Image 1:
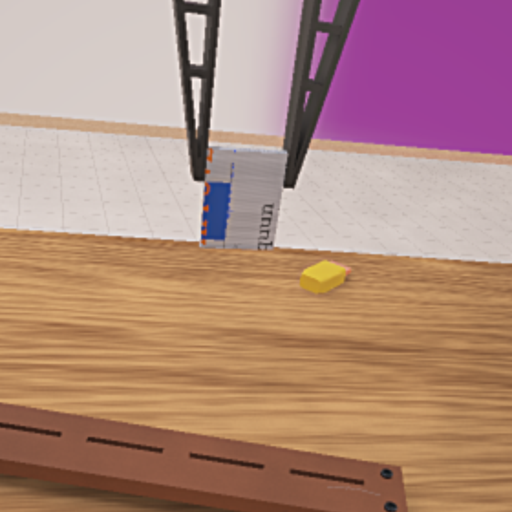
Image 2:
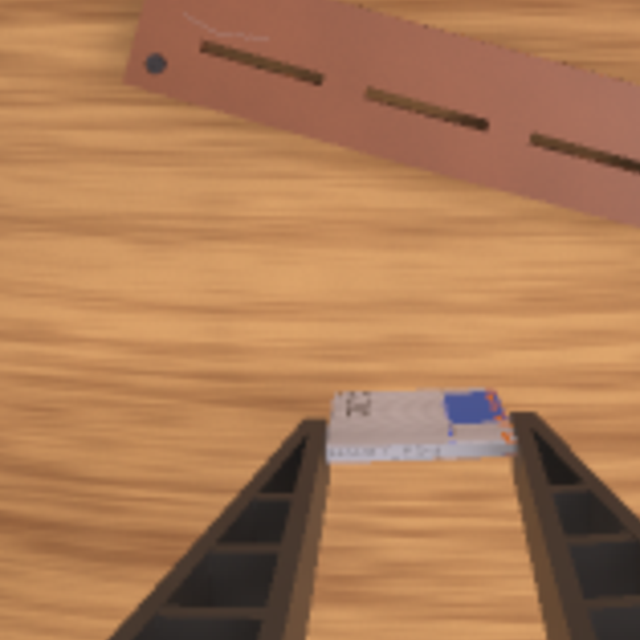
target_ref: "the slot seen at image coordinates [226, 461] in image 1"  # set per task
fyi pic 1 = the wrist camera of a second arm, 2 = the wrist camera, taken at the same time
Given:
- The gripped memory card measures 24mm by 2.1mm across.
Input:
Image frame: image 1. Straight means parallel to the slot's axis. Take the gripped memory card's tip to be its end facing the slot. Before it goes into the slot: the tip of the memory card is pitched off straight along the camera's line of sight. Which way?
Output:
Away from the lens
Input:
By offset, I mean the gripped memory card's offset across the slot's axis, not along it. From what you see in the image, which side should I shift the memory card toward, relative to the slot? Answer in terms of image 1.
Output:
The right
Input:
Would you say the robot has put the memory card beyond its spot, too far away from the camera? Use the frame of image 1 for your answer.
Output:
Yes
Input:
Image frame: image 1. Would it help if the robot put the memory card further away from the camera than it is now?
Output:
No
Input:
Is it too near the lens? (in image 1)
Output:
No
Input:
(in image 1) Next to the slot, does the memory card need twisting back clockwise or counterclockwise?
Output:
clockwise
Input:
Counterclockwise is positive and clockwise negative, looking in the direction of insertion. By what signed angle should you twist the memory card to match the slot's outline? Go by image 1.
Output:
-17°
